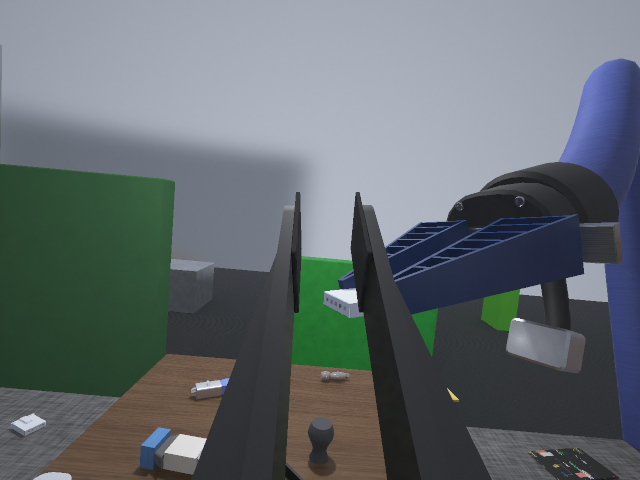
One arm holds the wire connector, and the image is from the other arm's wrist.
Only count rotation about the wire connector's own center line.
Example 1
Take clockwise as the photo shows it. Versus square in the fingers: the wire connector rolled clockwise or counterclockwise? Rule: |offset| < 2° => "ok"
clockwise
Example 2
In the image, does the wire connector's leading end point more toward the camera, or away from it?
toward
